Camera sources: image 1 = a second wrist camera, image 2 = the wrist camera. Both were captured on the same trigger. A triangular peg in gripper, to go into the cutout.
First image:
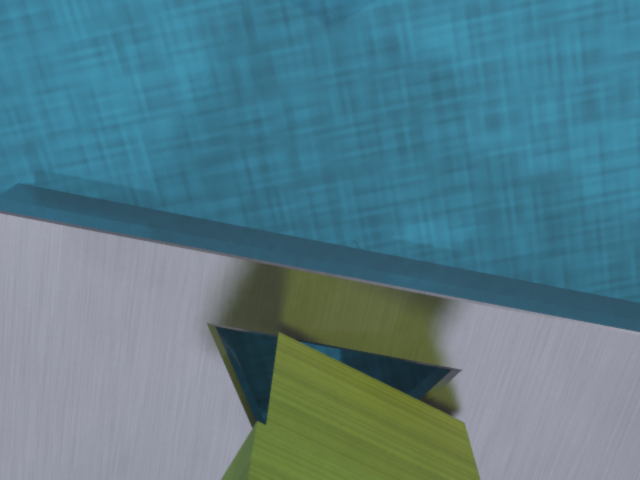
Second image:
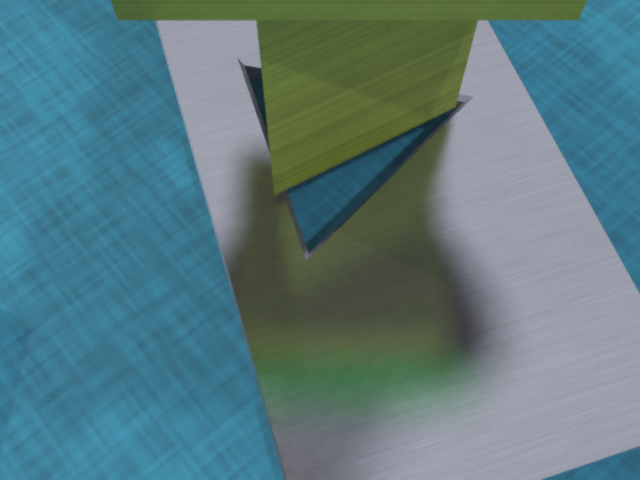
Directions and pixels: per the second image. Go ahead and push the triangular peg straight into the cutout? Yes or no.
No. Roll the triangular peg 17° anticlockwise, as seen from its back end. Shift the triangular peg 5 mm toward the viewer. Then slide it straight in.
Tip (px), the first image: [343, 423]
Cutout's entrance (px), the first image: [320, 409]
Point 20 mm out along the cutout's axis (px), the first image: [319, 472]
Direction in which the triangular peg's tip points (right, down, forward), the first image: [0.01, -0.37, 0.93]
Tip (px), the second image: [336, 107]
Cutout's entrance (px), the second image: [338, 132]
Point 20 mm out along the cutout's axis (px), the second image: [340, 68]
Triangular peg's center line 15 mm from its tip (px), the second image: [338, 57]
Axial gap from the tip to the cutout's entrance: 2 mm
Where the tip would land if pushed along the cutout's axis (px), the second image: [336, 112]
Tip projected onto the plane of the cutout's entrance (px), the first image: [343, 418]
